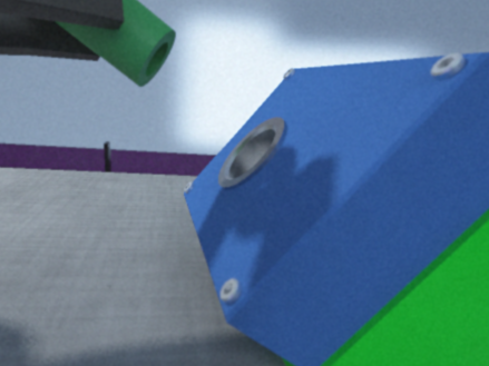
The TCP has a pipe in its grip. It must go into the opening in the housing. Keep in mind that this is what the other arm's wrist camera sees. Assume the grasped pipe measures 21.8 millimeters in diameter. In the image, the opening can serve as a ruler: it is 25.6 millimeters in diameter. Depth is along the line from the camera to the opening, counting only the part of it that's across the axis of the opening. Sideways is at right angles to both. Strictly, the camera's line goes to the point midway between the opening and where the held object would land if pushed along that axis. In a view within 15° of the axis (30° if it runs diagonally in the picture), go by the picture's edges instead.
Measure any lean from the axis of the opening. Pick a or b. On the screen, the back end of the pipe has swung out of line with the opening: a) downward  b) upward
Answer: a
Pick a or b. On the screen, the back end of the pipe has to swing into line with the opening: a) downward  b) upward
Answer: b
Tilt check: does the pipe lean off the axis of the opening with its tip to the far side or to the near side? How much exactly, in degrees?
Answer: Near side, 14 degrees
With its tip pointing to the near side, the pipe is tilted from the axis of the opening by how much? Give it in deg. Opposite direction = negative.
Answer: +14
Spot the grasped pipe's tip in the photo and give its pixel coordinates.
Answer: (157, 59)
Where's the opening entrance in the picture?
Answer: (248, 151)
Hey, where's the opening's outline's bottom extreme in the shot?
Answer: (227, 174)
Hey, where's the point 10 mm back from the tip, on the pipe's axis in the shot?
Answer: (132, 40)
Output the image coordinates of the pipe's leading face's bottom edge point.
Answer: (139, 86)
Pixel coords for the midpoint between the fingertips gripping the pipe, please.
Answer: (105, 14)
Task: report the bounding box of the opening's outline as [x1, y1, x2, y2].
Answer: [226, 126, 273, 176]
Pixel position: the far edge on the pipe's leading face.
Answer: (163, 64)
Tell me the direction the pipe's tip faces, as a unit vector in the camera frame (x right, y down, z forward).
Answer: [0.80, 0.58, 0.16]
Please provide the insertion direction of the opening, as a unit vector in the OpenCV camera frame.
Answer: [0.71, 0.57, 0.41]
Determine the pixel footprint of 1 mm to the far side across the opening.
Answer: 0.9
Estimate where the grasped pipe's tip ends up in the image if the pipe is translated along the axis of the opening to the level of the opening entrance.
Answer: (251, 150)
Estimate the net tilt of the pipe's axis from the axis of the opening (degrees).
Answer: 15 degrees
